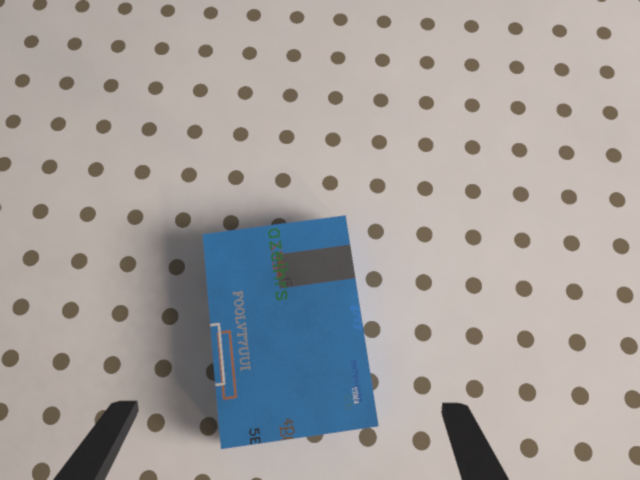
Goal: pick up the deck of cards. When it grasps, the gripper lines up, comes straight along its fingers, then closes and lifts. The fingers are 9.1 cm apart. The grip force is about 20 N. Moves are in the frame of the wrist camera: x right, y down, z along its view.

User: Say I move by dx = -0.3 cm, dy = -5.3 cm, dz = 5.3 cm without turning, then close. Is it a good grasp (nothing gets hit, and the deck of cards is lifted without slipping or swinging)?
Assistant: No

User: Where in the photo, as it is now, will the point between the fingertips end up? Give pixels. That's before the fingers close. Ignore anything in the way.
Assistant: (288, 232)

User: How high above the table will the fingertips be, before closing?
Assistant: 2.7 cm

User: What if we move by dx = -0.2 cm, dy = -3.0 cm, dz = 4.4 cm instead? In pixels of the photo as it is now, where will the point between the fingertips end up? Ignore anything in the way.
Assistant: (292, 292)

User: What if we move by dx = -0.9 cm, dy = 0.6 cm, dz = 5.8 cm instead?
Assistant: (276, 376)
